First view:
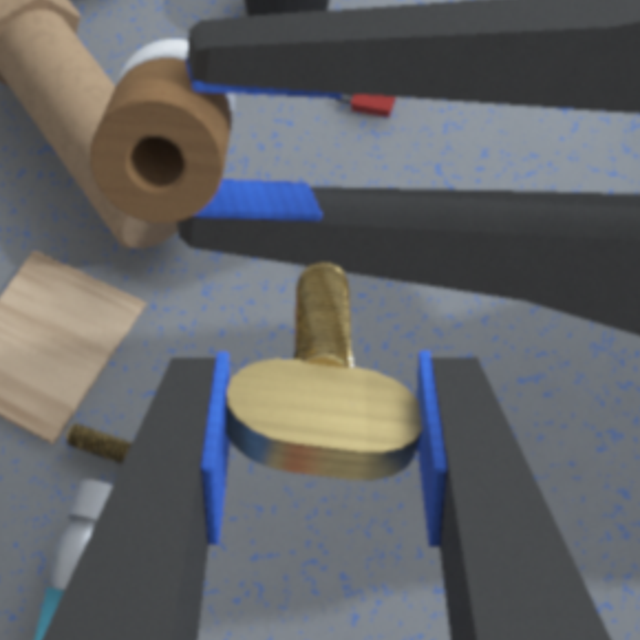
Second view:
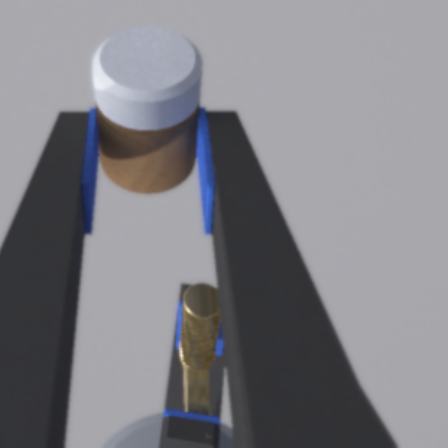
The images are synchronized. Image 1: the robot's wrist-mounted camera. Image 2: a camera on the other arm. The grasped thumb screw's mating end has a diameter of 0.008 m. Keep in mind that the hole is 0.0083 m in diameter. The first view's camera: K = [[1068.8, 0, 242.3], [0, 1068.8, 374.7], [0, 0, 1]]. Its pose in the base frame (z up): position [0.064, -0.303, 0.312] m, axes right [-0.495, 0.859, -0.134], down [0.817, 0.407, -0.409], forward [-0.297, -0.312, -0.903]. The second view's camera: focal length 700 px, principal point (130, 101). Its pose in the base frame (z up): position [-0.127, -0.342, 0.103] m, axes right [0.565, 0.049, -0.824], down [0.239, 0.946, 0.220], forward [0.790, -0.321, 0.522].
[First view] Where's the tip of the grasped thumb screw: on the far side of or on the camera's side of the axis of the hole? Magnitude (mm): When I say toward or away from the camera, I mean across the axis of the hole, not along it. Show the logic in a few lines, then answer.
The first view: tip at (322, 285), hole at (156, 163)
The second view: tip at (202, 299), hole at (147, 156)
Let g be the gap along the axis, d the offset away from the first view's camera, and s the offset to the right in the first view
s ≈ 27.2 mm
In the first view it looks 9.3 mm out along the axis: 0.43 g + 0.89 d - 0.17 s = 9.3
In the second view it looks 28.1 mm out along the axis: 0.64 g - 0.01 d + 0.77 s = 28.1
Solving: g = 11.3 mm, d = 10.2 mm
So: 10.2 mm to the far side
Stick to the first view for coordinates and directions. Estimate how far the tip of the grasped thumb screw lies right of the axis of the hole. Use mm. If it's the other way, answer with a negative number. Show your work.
Tip at (322, 285), hole at (156, 163)
Gap along the axis ≈ 11.4 mm
Pushed straight in, it lands at (322, 248)
Its miss has a component of 176.0 px right
Scale that way ≈ 6.46 px/mm
Offset = 176.0 / 6.46 = 27.2 mm
So: 27.2
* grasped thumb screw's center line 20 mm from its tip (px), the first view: (322, 360)
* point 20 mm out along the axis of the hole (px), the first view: (138, 224)
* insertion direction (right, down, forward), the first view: [0.06, -0.58, 0.82]
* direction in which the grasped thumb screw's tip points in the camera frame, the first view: [0.06, -0.58, 0.82]
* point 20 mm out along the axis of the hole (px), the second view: (148, 212)
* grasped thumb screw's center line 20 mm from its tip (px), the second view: (198, 345)
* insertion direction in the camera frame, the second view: [-0.02, -0.70, -0.71]
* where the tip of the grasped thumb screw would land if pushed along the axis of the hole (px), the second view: (206, 268)
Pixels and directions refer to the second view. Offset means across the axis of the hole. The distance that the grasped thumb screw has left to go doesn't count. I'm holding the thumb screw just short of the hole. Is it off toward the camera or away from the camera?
It's off toward the camera.
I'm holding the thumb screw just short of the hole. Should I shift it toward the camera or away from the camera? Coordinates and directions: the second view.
I should shift it away from the camera.
